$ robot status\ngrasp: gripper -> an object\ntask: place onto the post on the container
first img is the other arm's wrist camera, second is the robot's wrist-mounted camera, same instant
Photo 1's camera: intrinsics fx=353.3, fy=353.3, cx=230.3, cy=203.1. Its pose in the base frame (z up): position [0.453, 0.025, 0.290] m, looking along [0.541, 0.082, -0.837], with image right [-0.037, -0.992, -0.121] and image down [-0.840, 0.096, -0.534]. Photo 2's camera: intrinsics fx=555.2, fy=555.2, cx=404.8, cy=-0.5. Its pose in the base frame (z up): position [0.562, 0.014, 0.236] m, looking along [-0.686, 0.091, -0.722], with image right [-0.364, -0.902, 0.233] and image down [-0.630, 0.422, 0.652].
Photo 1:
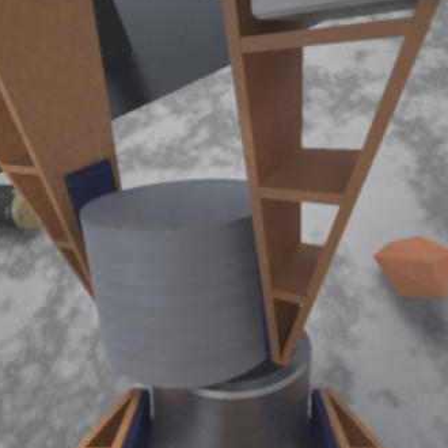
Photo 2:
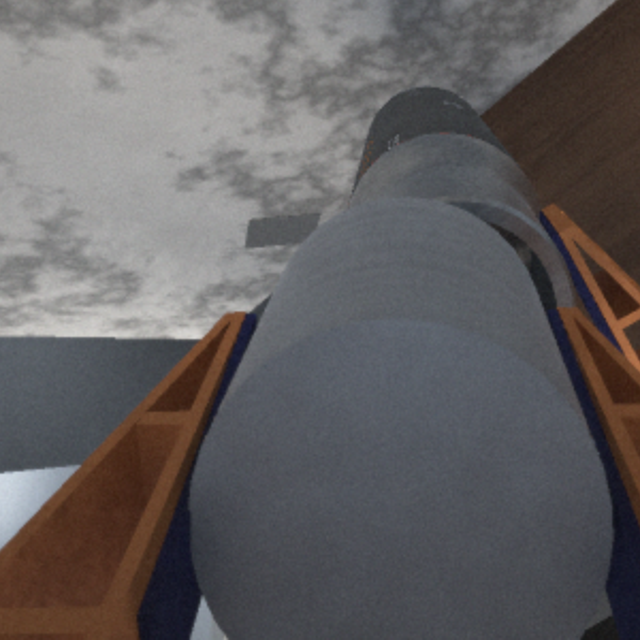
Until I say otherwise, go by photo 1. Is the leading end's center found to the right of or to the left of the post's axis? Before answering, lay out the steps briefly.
Leading end at [195, 322], post at [230, 335]
Gap along the axis ≈ 1.6 mm
Pushed straight on, it lands at [195, 328]
Its miss has a component of 34.7 px left
Scale that way ≈ 4.38 px/mm
Offset = 34.7 / 4.38 = 7.9 mm
So: Left
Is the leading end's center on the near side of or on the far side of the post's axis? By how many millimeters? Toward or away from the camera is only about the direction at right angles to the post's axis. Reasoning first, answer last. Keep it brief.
Photo 1: leading end at [195, 322], post at [230, 335]
Photo 2: leading end at [405, 330], post at [461, 315]
Let g be the gap along the axis, d the offset away from photo 1's camera, and s the offset to the right in photo 1
s ≈ -7.9 mm
In photo 1 it looks 2.9 mm out along the axis: 0.84 g + 0.55 d + 0.03 s = 2.9
In photo 2 it looks 0.4 mm out along the axis: 0.48 g - 0.83 d - 0.3 s = 0.4
Solving: g = 1.6 mm, d = 3.3 mm
So: 3.3 mm to the far side
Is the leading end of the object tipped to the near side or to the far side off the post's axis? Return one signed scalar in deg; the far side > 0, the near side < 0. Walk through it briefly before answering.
If it were straight, the object would be seen about 59° from end-on
It's seen about 57° from end-on
Its rear end leans 59 - 57 = 2° to the near side, so its leading end points to the far side
So: 2
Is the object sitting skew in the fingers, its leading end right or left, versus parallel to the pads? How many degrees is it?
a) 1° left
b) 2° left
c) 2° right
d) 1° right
c
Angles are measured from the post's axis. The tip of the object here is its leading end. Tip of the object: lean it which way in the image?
Left
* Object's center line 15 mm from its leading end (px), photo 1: [189, 262]
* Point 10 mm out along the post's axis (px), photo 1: [230, 294]
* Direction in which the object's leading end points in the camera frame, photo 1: [0.06, 0.96, 0.26]
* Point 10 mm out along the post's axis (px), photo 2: [469, 355]
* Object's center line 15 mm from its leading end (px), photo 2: [402, 407]
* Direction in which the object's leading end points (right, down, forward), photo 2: [0.02, -0.04, 1.00]
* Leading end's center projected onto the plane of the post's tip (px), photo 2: [405, 324]
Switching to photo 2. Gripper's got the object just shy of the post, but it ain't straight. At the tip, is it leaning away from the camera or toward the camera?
Toward
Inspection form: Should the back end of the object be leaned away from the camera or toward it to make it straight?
The back end should be leaned 3° toward the camera.
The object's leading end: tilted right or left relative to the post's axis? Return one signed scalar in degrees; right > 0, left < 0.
2
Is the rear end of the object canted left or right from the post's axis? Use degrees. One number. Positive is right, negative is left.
-2
